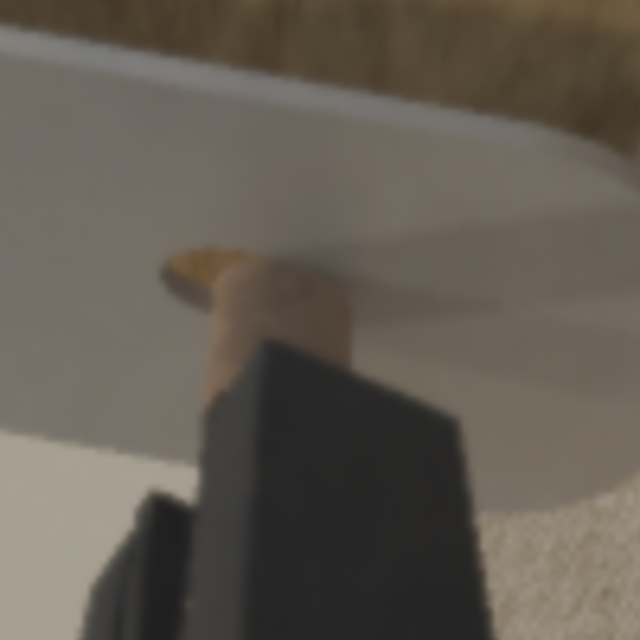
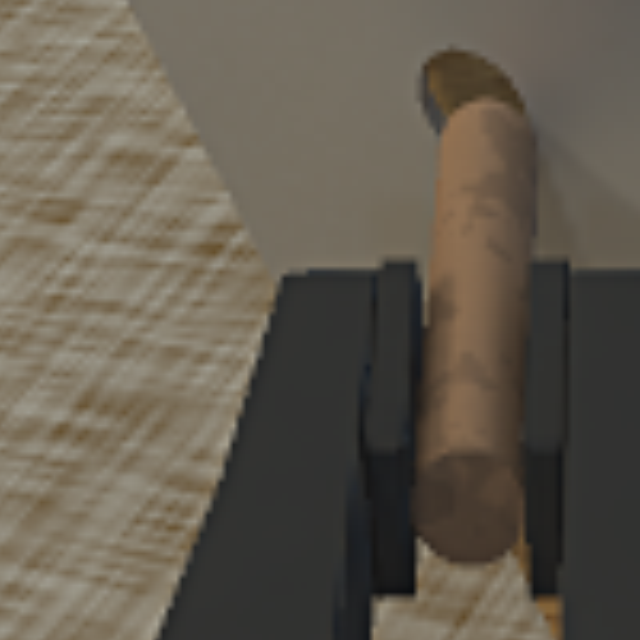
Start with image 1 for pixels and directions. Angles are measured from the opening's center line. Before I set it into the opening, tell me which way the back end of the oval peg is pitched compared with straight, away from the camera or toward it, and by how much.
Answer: Toward the camera by 11.0°
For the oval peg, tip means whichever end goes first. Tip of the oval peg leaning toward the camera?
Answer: No
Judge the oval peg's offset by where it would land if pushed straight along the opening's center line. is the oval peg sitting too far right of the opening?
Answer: yes
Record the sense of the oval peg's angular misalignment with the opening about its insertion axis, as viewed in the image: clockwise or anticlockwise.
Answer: clockwise
